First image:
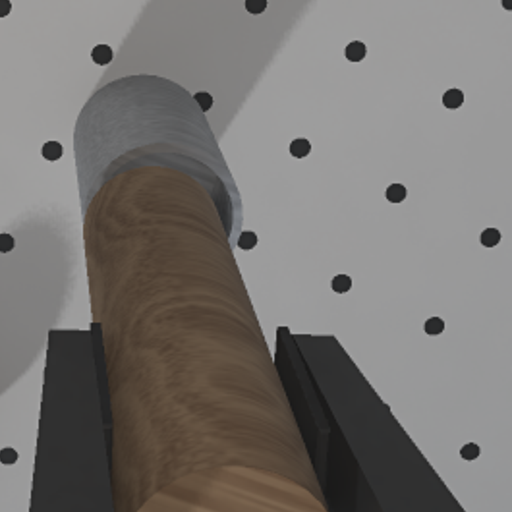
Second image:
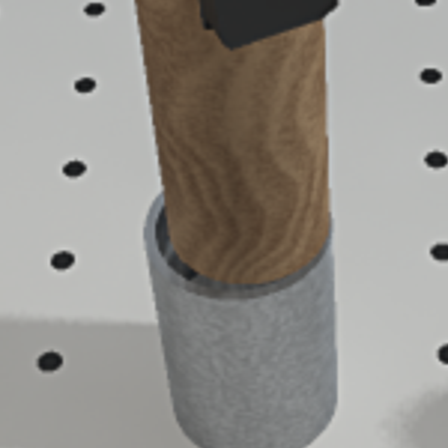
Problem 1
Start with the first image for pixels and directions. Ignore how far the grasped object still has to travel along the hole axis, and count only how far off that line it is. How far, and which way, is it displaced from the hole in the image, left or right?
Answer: 2 mm left
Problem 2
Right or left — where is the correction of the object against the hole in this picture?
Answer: Right
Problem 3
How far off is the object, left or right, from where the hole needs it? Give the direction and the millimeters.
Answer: 2 mm left
